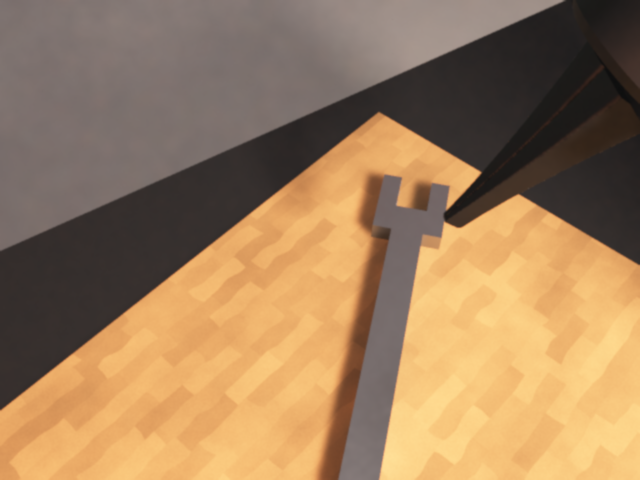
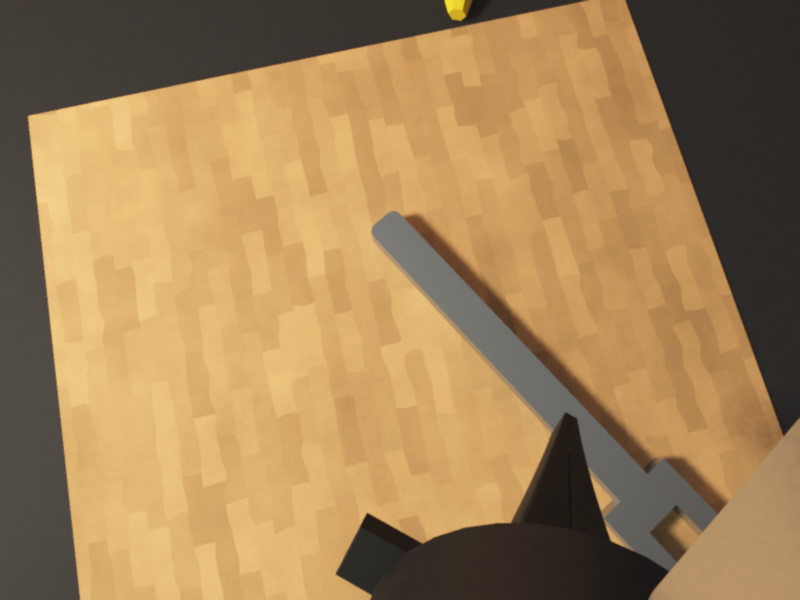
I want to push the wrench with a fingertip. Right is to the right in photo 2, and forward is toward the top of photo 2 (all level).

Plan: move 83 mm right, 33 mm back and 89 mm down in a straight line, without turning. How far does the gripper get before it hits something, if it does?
About 106 mm
